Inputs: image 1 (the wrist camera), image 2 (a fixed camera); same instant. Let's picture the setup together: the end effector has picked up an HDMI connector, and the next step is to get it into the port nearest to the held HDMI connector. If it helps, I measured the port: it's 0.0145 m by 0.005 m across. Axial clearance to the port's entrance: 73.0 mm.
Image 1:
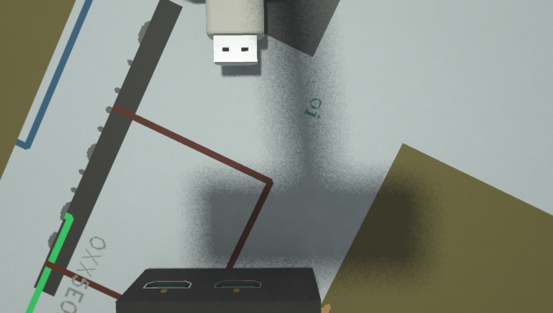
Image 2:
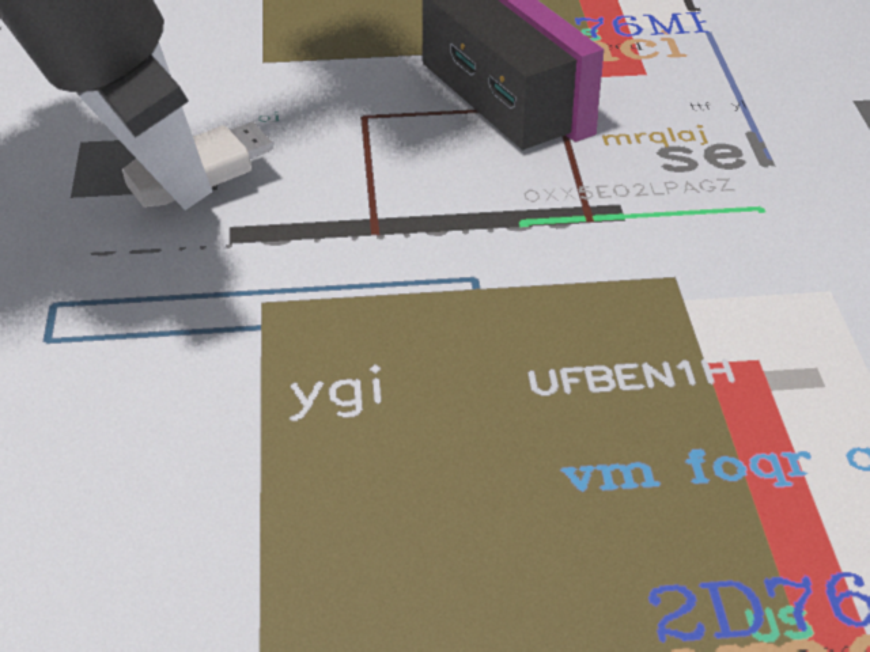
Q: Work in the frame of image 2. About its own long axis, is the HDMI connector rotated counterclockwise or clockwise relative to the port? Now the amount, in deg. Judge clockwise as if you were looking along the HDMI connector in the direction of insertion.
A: 0.9 degrees counterclockwise
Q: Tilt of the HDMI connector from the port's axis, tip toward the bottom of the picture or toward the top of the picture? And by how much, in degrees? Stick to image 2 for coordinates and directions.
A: 2.8 degrees up
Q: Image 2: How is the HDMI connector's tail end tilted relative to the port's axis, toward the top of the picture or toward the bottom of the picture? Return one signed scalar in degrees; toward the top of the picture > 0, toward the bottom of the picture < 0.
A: -2.8
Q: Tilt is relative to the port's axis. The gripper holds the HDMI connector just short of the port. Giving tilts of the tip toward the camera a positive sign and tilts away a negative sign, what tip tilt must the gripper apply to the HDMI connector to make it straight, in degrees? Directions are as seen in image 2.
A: -1.8°
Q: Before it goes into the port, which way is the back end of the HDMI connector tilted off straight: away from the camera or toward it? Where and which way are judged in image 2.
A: The back end is tilted 1.8° away from the camera.
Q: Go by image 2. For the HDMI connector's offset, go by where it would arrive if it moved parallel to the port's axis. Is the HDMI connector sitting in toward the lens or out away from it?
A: out
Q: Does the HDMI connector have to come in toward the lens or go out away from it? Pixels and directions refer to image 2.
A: in
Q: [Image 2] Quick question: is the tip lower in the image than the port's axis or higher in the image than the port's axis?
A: lower
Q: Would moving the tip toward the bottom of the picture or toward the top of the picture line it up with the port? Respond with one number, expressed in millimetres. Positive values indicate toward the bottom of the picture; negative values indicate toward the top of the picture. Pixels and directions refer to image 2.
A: -3.5
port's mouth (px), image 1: (238, 284)
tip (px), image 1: (236, 64)
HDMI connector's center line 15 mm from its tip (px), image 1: (235, 18)
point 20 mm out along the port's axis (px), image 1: (237, 225)
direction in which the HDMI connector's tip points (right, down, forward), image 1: [0.01, 1.00, 0.02]
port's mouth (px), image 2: (463, 60)
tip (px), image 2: (264, 137)
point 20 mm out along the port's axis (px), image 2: (410, 77)
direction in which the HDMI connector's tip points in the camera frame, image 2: [0.85, -0.40, 0.34]
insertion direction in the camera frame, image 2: [0.85, -0.35, 0.38]
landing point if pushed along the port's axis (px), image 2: (462, 72)
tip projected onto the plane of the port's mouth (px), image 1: (239, 279)
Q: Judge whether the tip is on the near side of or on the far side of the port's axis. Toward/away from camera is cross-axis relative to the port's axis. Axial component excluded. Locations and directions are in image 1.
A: far side
